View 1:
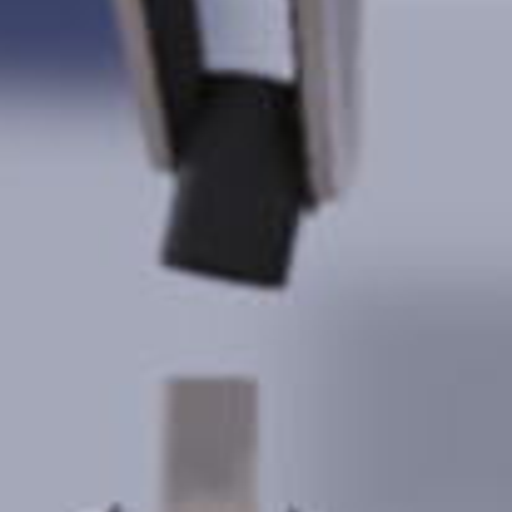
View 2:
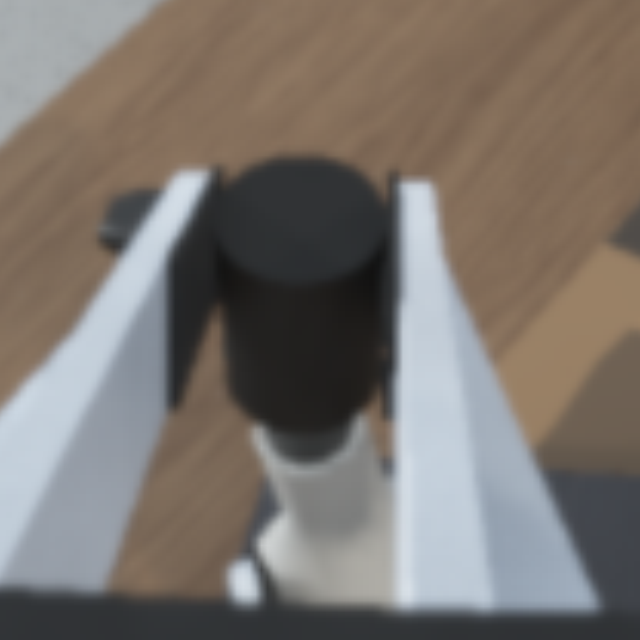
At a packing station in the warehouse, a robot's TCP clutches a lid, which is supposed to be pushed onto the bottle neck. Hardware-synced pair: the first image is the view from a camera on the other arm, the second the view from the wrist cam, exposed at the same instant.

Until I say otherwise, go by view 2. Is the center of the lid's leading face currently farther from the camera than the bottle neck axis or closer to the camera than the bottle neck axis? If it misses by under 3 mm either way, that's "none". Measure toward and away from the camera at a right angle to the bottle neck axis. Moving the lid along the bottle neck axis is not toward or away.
none
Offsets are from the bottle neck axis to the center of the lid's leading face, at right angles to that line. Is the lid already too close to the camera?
Yes
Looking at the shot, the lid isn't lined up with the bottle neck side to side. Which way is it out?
Right
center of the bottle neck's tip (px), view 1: (209, 377)
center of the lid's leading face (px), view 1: (221, 277)
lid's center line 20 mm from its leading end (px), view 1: (255, 123)
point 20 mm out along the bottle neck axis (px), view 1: (213, 220)
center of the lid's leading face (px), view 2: (303, 373)
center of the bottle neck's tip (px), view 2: (310, 427)
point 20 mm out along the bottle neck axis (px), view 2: (272, 319)
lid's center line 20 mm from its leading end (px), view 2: (300, 248)
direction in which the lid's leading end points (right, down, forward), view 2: [-0.04, 0.68, 0.73]
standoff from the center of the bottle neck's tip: 12 mm
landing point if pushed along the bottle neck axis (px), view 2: (325, 438)
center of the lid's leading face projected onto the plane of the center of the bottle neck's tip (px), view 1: (219, 377)
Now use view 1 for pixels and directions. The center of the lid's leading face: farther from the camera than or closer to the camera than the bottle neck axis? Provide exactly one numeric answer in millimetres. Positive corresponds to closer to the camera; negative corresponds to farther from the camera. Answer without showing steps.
+2
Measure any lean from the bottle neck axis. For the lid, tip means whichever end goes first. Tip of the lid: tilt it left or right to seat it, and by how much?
Right by 10°
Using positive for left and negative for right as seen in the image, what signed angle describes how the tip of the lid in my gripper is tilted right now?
10°
